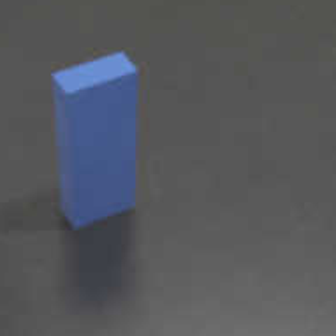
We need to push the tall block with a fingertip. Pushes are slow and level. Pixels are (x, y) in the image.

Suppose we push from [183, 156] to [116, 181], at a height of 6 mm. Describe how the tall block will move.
It slides, and turns counterclockwise by about 15° (seen from above).
